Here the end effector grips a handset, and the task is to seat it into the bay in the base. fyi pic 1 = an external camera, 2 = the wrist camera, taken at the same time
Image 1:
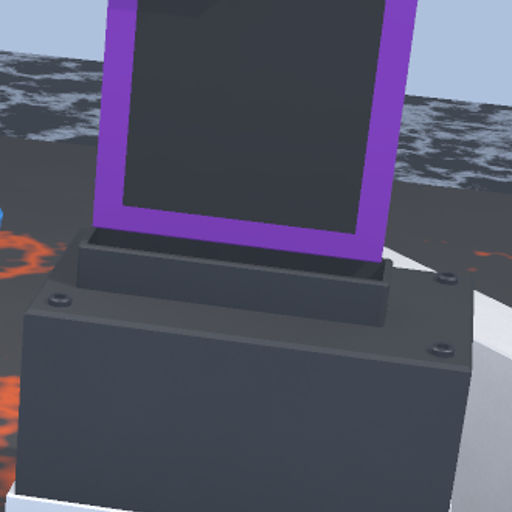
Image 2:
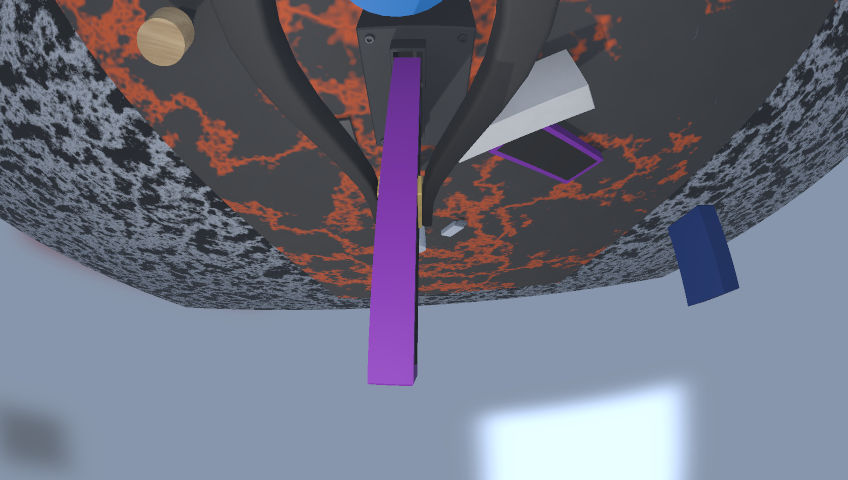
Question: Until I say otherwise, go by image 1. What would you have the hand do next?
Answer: It's lined up and straight, so guide it straight in.
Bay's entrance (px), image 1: (237,251)
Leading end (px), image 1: (238,236)
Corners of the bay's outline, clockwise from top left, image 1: (98,224), (386,260), (382,281), (86,243)
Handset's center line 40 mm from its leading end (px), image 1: (260,23)
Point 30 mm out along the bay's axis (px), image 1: (253,95)
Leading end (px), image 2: (409,103)
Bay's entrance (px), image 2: (409,99)
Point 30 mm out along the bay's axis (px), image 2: (406,146)
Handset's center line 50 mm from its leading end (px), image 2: (404,193)
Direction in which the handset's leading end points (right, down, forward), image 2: [0.01, -0.92, 0.38]
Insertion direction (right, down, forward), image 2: [0.01, -0.92, 0.38]
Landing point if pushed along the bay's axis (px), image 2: (409,99)
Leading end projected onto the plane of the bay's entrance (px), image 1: (237,251)
